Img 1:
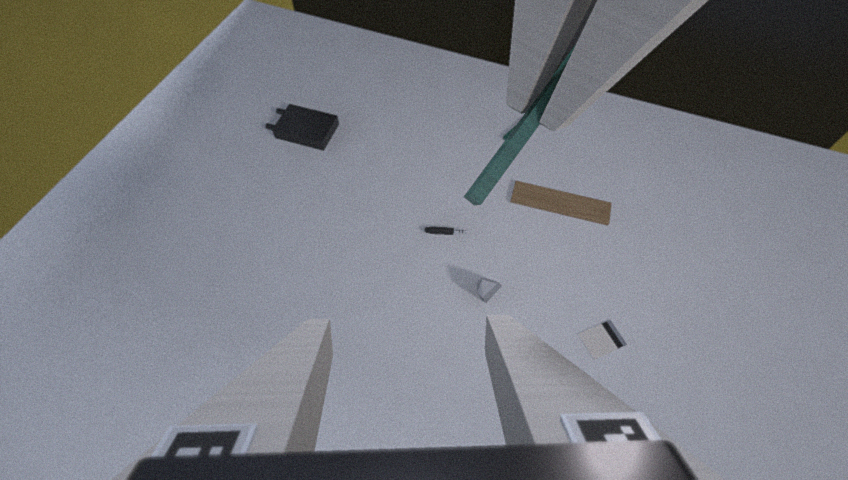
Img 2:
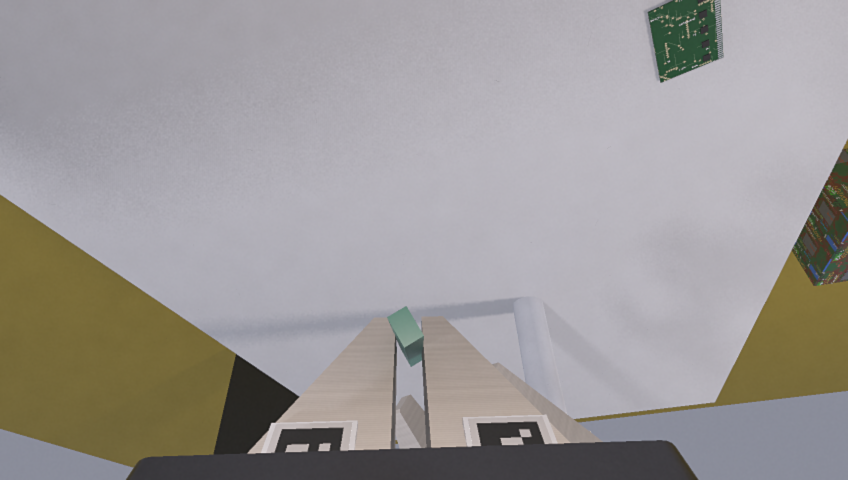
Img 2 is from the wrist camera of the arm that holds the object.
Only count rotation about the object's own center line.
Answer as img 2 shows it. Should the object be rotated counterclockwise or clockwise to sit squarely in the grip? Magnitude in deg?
clockwise, 29°
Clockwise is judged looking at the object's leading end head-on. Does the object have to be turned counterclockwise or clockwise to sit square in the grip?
counterclockwise
